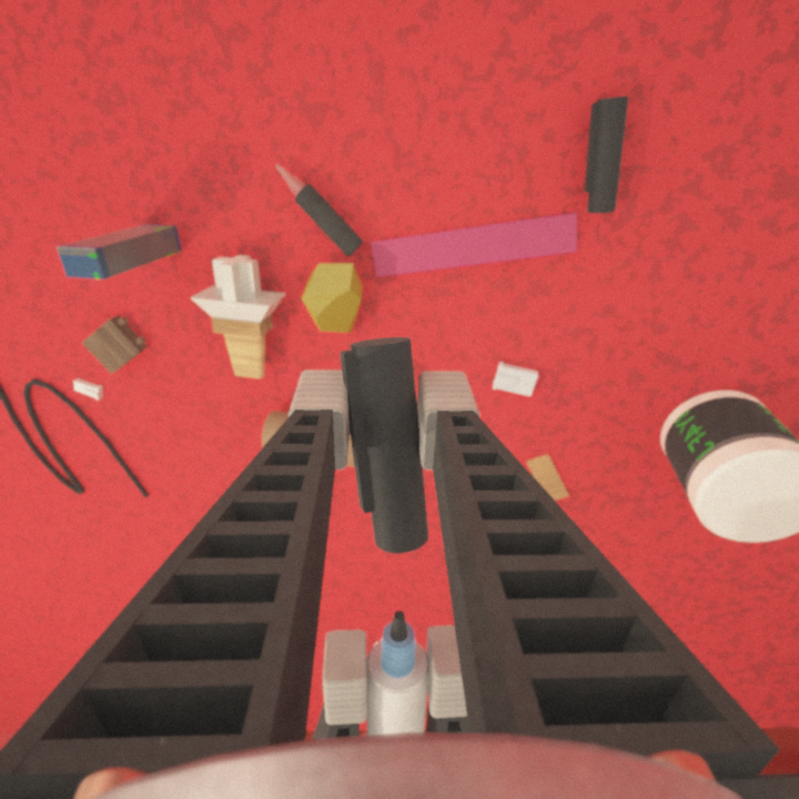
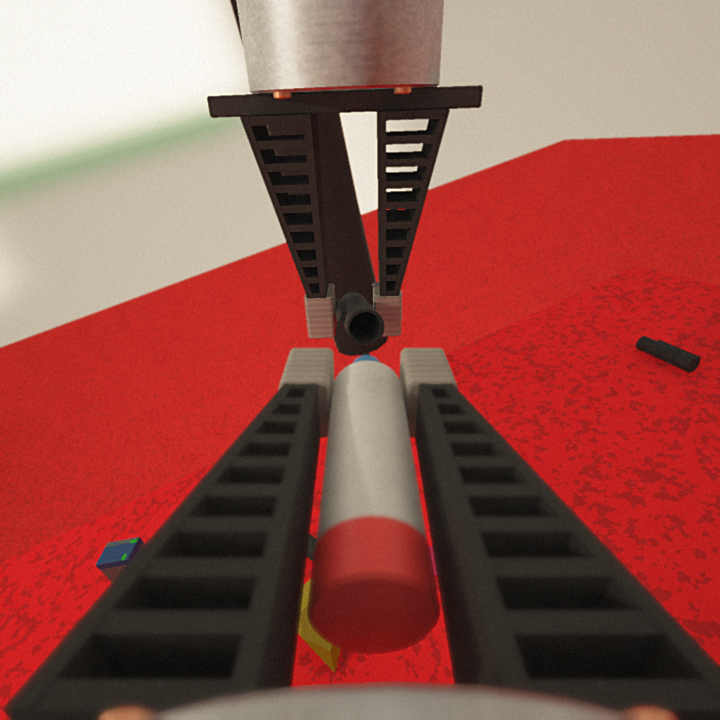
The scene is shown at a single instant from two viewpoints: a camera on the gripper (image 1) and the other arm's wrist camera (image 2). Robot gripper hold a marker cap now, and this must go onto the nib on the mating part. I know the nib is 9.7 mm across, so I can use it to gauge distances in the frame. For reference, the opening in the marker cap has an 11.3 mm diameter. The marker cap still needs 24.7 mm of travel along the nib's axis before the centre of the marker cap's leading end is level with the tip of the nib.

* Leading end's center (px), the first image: [401, 538]
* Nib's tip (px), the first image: [399, 614]
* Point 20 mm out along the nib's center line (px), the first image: [401, 557]
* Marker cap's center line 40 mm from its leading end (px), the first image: [384, 379]
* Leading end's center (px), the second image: [365, 328]
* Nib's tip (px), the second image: [366, 356]
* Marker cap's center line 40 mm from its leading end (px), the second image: [354, 309]
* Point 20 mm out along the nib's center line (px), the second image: [365, 329]
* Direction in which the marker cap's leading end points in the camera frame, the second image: [0.11, 0.27, -0.96]
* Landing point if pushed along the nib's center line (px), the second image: [366, 361]
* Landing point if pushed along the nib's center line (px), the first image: [399, 610]
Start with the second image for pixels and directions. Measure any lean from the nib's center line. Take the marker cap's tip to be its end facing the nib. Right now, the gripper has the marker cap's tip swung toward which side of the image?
Right
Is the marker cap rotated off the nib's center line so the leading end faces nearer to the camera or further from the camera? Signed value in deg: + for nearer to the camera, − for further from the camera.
11.7
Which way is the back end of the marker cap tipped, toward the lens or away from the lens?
Away from the lens
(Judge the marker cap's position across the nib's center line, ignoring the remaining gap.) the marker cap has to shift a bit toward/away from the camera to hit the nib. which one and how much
toward, 1 mm
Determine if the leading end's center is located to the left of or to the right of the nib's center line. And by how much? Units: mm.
0 mm
